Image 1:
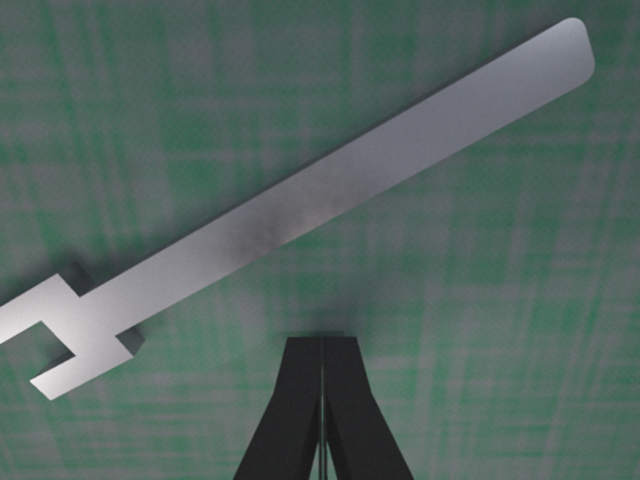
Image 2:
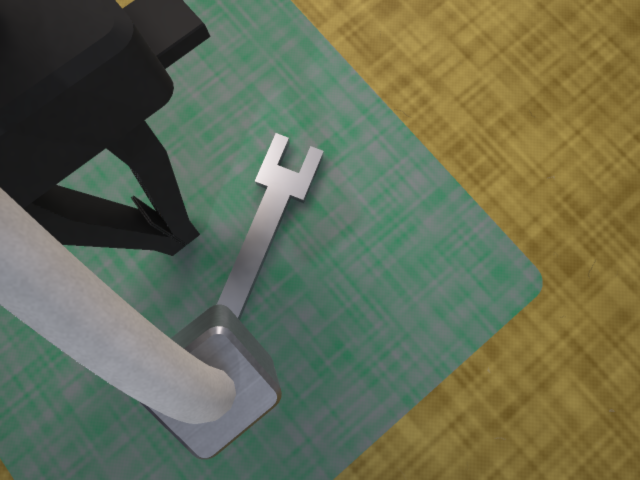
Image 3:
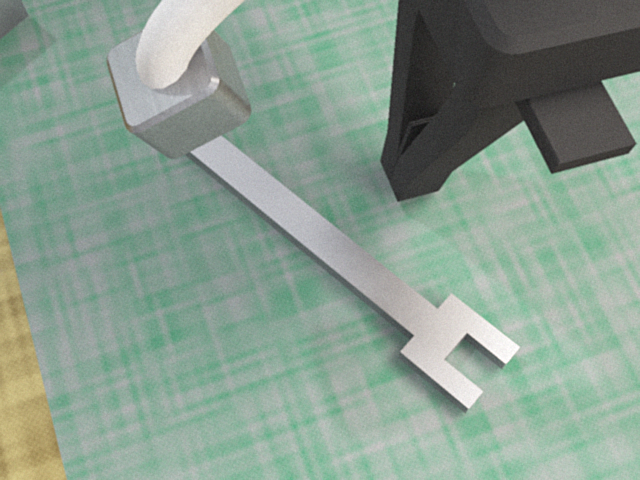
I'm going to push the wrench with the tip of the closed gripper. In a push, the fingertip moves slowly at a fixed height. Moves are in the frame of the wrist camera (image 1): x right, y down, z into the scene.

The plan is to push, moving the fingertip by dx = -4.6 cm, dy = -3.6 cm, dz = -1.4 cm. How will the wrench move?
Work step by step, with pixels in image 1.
The push goes from (322, 359) to (141, 233).
In image 1, it goes mostly left.
The center of mass is at (232, 238).
The push's line passes below the center of mass.
Pushing left, below the center of mass, turns it clockwise.
Answer: It slides, and turns clockwise by about 20° (seen from above).
